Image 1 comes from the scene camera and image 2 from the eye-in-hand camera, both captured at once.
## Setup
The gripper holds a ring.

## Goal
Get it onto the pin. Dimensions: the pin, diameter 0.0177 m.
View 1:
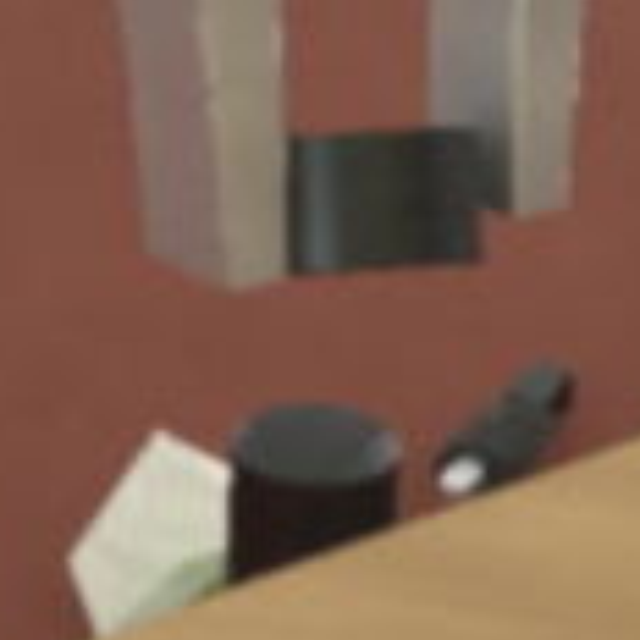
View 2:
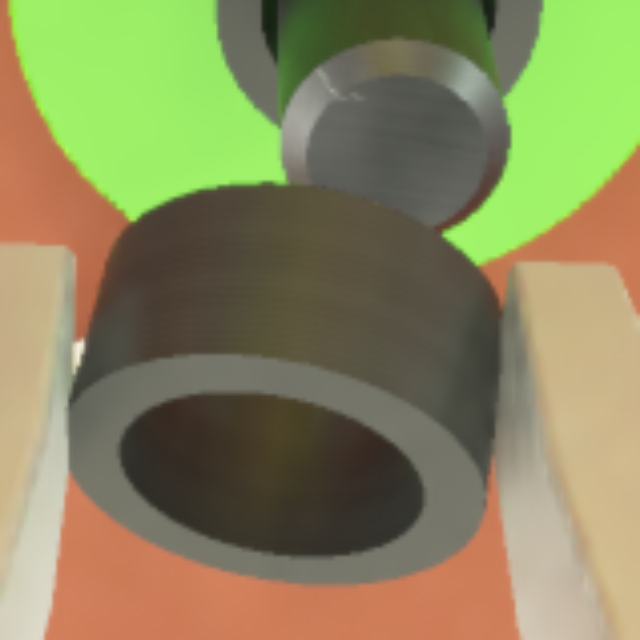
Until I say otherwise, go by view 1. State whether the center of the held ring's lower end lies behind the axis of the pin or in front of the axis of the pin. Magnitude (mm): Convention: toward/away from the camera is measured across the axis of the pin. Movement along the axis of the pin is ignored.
Behind, 8 mm
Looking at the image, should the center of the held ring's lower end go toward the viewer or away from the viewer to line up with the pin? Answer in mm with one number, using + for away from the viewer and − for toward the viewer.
-8
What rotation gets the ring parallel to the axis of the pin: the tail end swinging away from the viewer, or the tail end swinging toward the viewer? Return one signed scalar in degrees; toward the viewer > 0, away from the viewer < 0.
23.3
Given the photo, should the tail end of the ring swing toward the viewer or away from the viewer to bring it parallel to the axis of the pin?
Toward
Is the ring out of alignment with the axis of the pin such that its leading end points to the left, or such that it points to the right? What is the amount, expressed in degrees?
Right, 6.9°
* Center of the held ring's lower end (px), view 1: [347, 271]
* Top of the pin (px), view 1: [315, 429]
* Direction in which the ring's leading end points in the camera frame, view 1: [0.07, 1.00, 0.06]
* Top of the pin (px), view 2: [396, 156]
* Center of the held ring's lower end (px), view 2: [302, 309]
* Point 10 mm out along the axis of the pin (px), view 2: [404, 221]
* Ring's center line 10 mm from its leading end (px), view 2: [280, 428]
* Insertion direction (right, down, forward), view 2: [0.03, -0.49, 0.87]
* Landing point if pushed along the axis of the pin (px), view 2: [299, 209]
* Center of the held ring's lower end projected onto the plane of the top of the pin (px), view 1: [341, 397]
